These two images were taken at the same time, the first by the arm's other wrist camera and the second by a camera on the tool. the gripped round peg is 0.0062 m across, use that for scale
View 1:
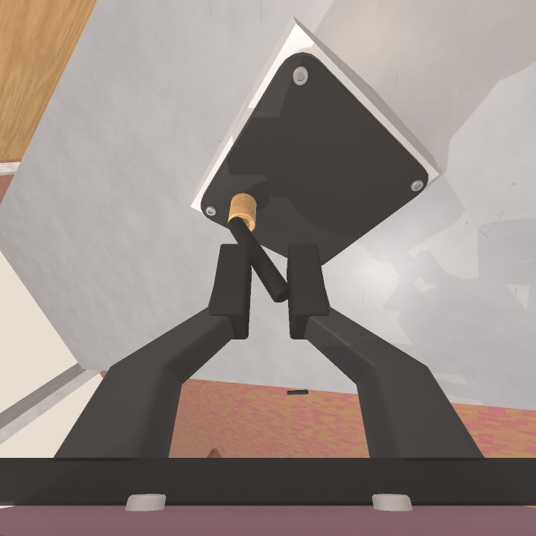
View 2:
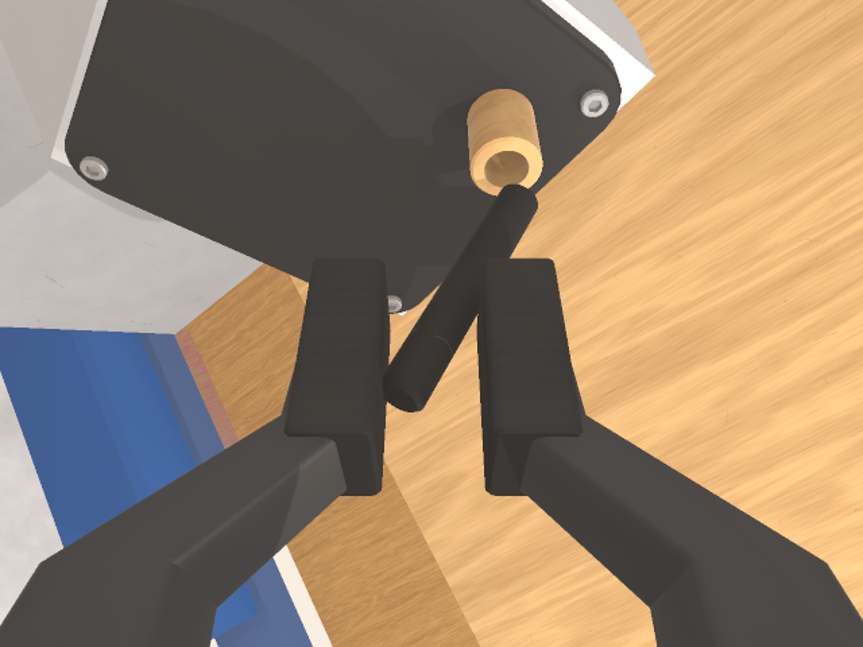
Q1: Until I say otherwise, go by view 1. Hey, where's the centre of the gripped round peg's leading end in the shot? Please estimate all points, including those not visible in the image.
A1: (234, 223)

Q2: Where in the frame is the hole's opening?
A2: (241, 224)

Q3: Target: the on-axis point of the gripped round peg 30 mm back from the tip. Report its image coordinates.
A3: (270, 277)

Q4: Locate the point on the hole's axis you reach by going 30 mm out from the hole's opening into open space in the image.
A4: (235, 286)

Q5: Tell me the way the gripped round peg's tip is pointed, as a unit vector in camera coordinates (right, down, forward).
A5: [-0.45, -0.66, 0.60]

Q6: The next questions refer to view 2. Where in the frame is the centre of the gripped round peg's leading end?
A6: (519, 198)

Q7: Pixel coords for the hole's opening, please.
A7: (506, 169)

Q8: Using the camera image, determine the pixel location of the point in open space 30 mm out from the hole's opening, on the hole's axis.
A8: (525, 326)

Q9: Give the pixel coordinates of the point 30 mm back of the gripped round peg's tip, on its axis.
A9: (429, 347)

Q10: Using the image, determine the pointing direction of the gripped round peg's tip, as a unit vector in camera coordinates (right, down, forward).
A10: [0.45, -0.72, 0.53]

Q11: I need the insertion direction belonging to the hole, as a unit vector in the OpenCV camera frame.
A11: [0.00, -0.77, 0.63]

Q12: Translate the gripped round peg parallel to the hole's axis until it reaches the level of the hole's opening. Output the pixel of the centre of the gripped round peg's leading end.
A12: (518, 186)

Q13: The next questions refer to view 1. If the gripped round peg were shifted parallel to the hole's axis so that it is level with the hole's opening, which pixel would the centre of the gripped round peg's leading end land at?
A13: (235, 218)

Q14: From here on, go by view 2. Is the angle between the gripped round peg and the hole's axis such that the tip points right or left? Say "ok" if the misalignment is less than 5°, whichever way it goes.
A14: Right

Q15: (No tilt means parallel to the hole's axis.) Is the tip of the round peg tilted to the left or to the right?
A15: The tip is tilted to the right.

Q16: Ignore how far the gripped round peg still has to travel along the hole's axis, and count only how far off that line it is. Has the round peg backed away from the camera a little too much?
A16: Yes

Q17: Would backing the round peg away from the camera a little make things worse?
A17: Yes

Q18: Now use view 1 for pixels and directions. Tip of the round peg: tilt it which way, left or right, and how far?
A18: 25° to the right

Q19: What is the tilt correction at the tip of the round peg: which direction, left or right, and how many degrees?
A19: Right, 25°
